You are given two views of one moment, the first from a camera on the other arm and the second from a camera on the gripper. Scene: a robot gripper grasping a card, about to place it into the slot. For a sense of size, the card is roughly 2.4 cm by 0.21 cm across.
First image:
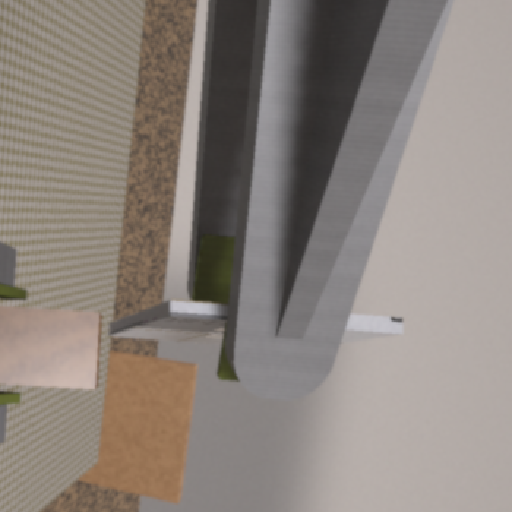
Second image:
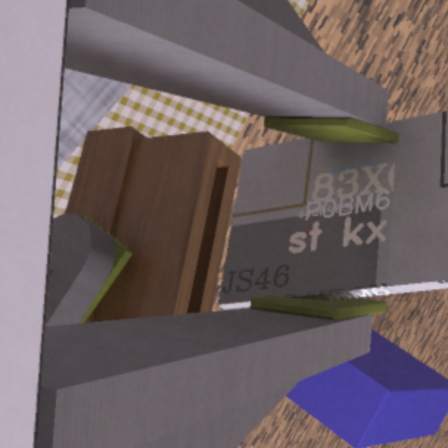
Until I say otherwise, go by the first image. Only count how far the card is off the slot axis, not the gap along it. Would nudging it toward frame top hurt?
Yes
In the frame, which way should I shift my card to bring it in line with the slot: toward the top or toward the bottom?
bottom
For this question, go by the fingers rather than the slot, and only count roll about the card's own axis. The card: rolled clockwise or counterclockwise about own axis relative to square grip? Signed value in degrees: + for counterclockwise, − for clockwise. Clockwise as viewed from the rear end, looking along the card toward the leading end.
-26
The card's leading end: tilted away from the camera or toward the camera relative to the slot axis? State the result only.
Toward
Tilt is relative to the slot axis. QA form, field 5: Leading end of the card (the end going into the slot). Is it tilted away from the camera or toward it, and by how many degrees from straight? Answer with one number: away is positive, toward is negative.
-6°
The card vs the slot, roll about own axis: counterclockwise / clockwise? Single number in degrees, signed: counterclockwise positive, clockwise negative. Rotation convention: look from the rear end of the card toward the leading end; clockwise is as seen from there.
-6
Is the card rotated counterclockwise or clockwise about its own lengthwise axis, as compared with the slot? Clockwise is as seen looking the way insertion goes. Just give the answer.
Clockwise
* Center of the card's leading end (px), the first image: (135, 319)
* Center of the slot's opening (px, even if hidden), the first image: (77, 349)
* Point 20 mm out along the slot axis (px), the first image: (220, 358)
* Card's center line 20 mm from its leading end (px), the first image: (270, 329)
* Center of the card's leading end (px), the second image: (234, 226)
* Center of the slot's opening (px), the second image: (208, 238)
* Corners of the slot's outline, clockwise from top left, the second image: (218, 158), (229, 166), (197, 323), (185, 318)
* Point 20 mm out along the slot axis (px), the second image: (328, 234)
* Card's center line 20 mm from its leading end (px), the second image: (367, 206)
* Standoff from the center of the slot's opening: 8 mm
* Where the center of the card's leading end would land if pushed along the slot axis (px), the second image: (189, 228)
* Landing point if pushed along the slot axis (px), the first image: (80, 316)
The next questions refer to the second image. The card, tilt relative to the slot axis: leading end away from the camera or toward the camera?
Toward
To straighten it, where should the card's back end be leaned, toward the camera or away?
It should be leaned toward the camera.
